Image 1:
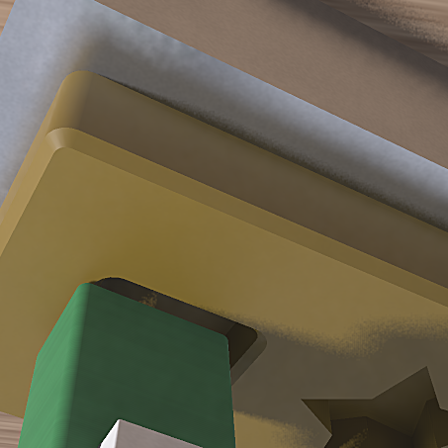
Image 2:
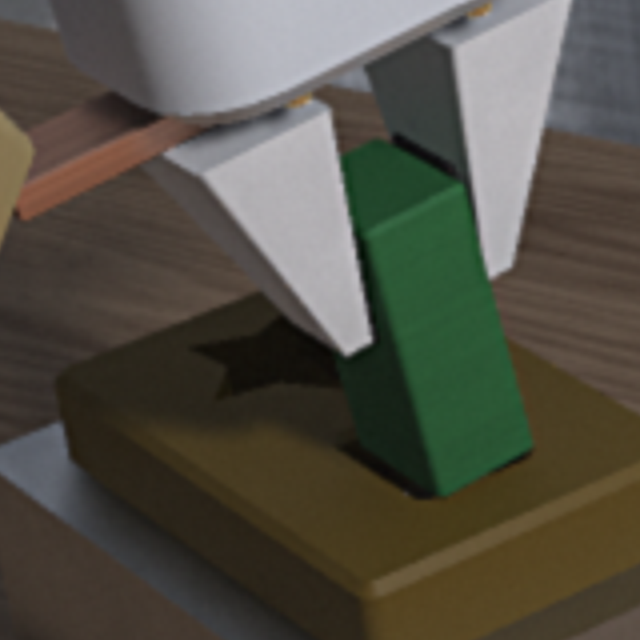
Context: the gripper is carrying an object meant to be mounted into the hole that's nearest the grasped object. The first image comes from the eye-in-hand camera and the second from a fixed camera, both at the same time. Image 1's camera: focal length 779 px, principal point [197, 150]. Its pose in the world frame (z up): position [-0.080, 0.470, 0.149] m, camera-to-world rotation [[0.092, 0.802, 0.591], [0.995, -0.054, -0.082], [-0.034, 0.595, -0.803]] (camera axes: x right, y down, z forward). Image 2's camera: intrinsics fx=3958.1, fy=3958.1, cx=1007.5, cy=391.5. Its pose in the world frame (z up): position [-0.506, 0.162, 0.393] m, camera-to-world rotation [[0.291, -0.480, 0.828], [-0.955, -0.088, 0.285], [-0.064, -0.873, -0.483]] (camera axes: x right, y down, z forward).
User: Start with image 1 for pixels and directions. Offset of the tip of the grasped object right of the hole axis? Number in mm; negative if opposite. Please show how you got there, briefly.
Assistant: Leading end at [132, 345], hole at [158, 347]
Gap along the axis ≈ 1.3 mm
Pushed straight in, it lands at [133, 339]
Its miss has a component of 26.5 px left
Scale that way ≈ 5.84 px/mm
Offset = 26.5 / 5.84 = 4.5 mm
Final answer: -4.5
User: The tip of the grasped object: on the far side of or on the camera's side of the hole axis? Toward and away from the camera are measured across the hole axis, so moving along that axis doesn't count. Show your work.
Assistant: Image 1: leading end at [132, 345], hole at [158, 347]
Image 2: leading end at [447, 447], hole at [431, 445]
Let g be the gap along the axis, d the offset away from image 1's camera, and s the offset to the right in image 1
s ≈ -4.5 mm
In image 1 it looks 0.1 mm out along the axis: 0.78 g + 0.63 d + 0.01 s = 0.1
In image 2 it looks 2.6 mm across the axis (right is positive): 0.64 d - 0.76 s = 2.6
Solving: g = 1.2 mm, d = -1.3 mm
Final answer: camera's side
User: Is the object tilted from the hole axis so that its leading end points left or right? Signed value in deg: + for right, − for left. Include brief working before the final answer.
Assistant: Leading end at [132, 345]
10 mm back along its center line: [129, 391]
If it were straight, that would be at [126, 395]
The difference has a component of 2.6 px right
At about 6.31 px/mm, that's 2.6 / 6.31 = 0.4 mm
Its tail end leans asin(0.4 / 10) = 2° that way, so its leading end points left
Final answer: -2
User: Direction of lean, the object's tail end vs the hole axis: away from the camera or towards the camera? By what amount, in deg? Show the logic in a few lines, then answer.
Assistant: Leading end at [132, 345]
10 mm back along its center line: [129, 391]
If it were straight, that would be at [126, 395]
The difference has a component of 4.3 px towards the camera
At about 3.87 px/mm, that's 4.3 / 3.87 = 1.1 mm
Its tail end leans asin(1.1 / 10) = 6° that way, so its leading end points away from the camera
Final answer: towards, 6 degrees
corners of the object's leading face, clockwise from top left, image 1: [85, 282], [223, 335], [174, 402], [41, 355]
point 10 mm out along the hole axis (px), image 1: [154, 396]
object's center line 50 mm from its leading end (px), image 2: [377, 200]
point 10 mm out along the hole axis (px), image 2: [423, 395]
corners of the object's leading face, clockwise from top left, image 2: [365, 446], [451, 398], [531, 449], [443, 499]
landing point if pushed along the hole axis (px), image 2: [448, 454]
